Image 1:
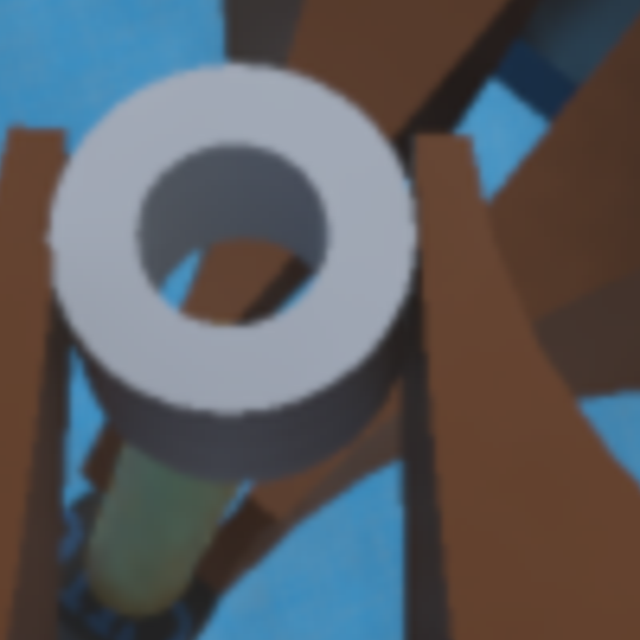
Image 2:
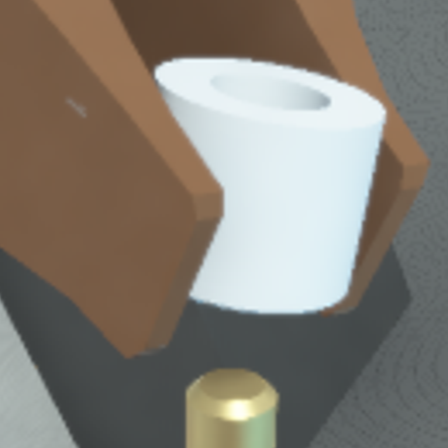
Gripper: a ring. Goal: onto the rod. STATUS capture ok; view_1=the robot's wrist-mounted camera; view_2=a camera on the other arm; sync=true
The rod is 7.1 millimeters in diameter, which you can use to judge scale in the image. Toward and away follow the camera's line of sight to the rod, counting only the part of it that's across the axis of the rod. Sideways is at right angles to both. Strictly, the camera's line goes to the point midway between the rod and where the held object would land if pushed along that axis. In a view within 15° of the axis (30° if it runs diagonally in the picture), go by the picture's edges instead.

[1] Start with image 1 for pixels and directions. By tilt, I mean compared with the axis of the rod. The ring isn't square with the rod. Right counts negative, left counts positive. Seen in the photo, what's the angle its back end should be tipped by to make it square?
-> -9°

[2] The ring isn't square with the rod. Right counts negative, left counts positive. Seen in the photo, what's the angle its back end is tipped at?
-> 9°

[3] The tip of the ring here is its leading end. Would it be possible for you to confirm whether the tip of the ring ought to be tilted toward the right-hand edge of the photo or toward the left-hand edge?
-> It ought to be tilted toward the left-hand edge.
